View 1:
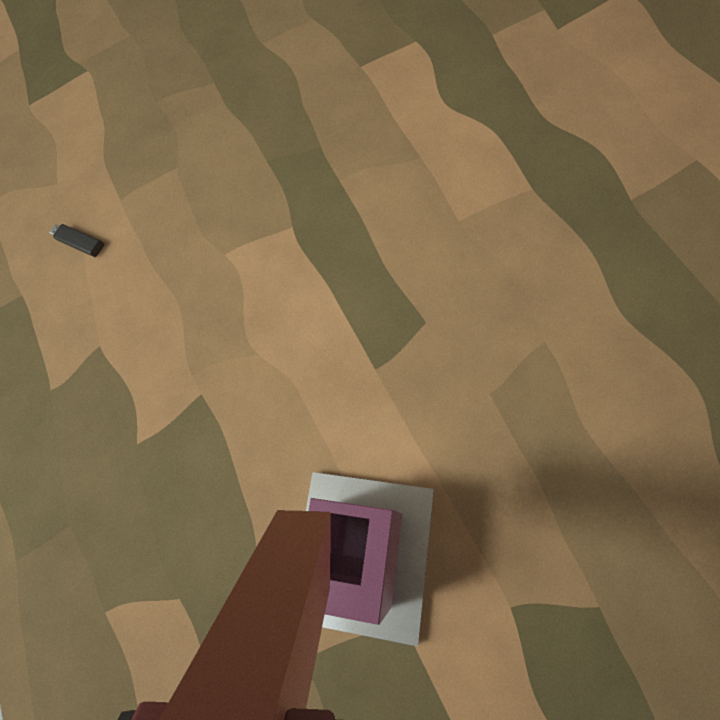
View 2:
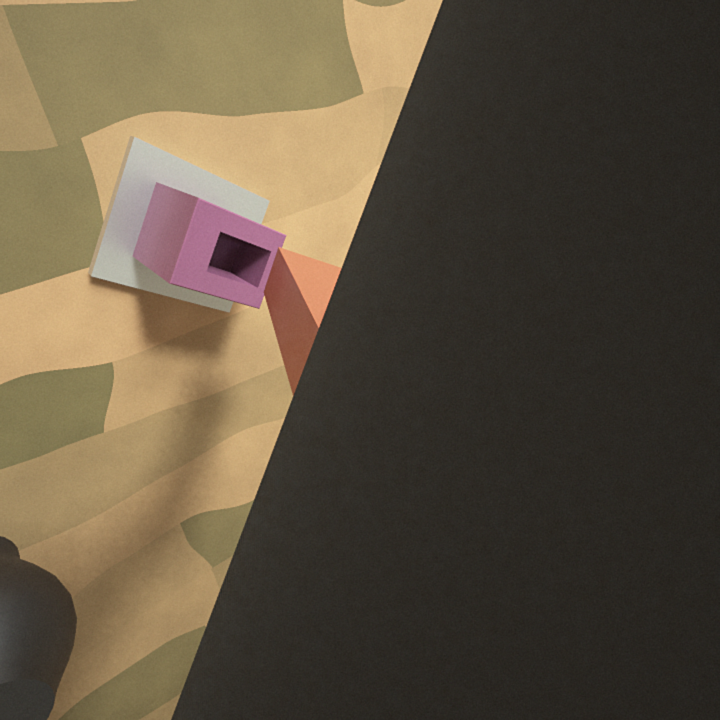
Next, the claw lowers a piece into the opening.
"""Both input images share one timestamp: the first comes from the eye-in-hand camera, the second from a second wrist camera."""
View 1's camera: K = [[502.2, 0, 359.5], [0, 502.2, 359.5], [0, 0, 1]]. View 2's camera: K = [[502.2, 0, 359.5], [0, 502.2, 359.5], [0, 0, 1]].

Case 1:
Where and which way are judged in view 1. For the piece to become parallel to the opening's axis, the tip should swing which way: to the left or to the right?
Right
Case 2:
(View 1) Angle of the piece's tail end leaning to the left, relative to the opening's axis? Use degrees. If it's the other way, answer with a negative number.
-6
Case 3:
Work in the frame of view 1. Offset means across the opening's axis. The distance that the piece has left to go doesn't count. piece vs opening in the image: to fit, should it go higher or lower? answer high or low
low
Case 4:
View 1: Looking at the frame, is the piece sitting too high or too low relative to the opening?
Too high
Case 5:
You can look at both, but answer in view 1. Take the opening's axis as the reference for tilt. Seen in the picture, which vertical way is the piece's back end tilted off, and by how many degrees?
Down, 23°
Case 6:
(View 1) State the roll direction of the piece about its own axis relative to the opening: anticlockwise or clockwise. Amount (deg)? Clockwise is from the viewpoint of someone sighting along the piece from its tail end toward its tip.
Anticlockwise, 5 degrees
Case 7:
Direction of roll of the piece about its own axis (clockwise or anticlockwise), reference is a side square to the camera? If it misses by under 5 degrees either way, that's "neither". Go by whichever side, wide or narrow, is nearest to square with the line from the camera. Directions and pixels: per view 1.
Anticlockwise
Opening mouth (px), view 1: [344, 548]
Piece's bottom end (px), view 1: [303, 549]
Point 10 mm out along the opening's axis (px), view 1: [339, 548]
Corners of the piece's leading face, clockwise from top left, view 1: [277, 510], [330, 511], [329, 588], [277, 586]
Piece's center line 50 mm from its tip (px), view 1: [270, 643]
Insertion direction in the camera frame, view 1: [0.16, 0.32, 0.93]
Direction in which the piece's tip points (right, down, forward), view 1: [0.04, -0.07, 1.00]
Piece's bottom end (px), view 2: [304, 280]
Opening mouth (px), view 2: [239, 261]
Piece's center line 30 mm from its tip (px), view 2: [318, 306]
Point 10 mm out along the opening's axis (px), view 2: [250, 266]
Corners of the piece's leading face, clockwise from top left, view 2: [278, 246], [344, 268], [328, 311], [263, 292]
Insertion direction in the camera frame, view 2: [-0.62, -0.37, 0.69]
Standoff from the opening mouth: 49.5 mm
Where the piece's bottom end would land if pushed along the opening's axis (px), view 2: [244, 251]
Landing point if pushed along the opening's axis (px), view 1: [334, 545]
